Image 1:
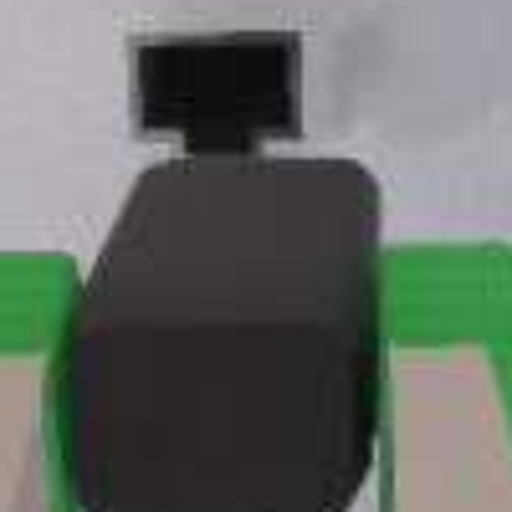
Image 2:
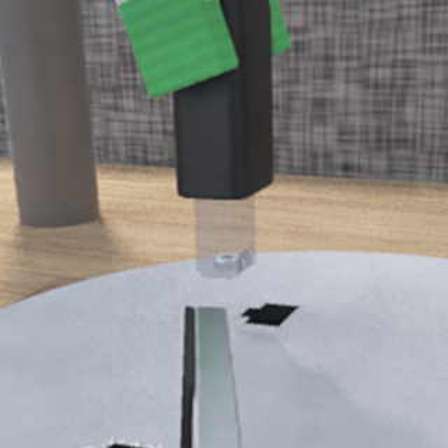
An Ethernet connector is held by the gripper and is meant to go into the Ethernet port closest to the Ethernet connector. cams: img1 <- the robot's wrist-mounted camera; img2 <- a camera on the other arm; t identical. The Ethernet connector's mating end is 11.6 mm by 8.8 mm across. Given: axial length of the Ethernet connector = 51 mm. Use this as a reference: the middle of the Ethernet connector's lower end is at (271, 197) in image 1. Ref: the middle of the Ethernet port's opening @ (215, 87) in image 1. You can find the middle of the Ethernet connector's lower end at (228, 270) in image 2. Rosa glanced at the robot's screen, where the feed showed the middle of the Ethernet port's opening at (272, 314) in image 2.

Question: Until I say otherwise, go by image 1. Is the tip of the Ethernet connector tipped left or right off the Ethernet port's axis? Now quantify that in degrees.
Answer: right, 2°
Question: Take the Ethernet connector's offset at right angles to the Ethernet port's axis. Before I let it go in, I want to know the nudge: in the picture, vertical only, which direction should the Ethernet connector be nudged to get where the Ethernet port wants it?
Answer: Up
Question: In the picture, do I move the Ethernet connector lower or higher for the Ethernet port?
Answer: Move it higher in the picture.
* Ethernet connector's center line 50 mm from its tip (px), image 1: (213, 424)
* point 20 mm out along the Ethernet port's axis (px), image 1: (199, 143)
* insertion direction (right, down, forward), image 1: [-0.02, -0.24, 0.97]
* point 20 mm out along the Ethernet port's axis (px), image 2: (270, 212)
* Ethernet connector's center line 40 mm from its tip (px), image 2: (221, 46)
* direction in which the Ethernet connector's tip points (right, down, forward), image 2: [0.05, 0.93, 0.37]
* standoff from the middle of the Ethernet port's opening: 9.8 mm
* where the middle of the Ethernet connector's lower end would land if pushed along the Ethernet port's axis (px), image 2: (230, 319)
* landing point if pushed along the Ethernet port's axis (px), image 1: (275, 167)
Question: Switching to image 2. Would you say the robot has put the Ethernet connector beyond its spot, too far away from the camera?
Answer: No
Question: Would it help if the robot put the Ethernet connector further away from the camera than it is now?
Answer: Yes
